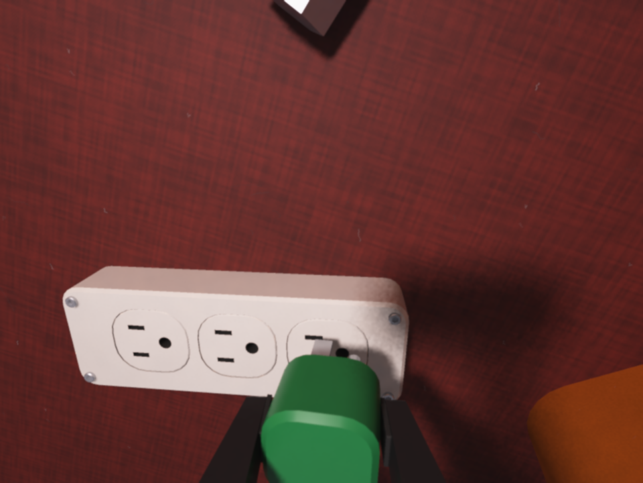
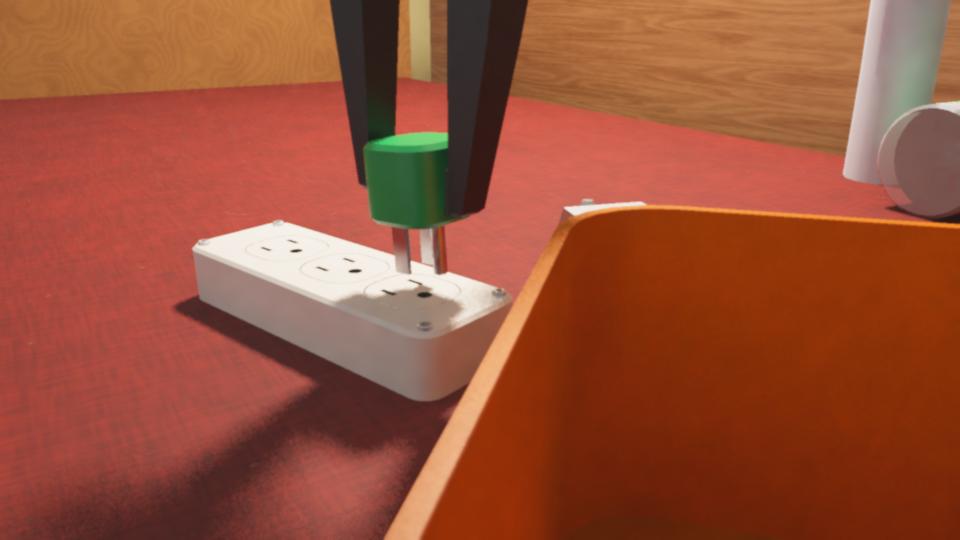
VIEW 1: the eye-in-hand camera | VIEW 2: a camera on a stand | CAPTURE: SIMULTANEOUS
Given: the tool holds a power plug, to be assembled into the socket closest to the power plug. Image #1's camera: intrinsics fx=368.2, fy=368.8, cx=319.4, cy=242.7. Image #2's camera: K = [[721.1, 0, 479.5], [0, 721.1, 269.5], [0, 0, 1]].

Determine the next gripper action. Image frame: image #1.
Swing the power plug's tail end 4° right, pivoting on its tip. Shift the power plug 0.42 cm left and 0.36 cm away from the camera. Then slide it straight in.

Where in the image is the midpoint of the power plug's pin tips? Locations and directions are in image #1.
[337, 357]

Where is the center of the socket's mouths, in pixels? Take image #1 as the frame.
[327, 352]

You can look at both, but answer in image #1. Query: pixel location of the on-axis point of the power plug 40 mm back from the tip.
[320, 452]

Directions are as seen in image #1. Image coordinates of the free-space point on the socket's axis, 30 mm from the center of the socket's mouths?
[320, 412]

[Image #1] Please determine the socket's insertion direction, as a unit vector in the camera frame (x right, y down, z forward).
[0.09, -0.33, 0.94]

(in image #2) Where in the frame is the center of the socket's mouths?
[412, 290]

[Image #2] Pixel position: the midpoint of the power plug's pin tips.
[428, 271]

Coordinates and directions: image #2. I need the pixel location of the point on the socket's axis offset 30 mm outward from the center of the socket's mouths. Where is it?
[409, 205]

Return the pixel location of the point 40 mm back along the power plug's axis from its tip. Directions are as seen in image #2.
[418, 152]

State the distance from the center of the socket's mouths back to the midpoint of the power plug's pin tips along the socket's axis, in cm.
0.72 cm

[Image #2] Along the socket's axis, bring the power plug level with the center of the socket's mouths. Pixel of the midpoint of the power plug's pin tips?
[428, 290]

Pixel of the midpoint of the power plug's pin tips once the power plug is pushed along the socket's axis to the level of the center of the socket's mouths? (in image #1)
[338, 345]
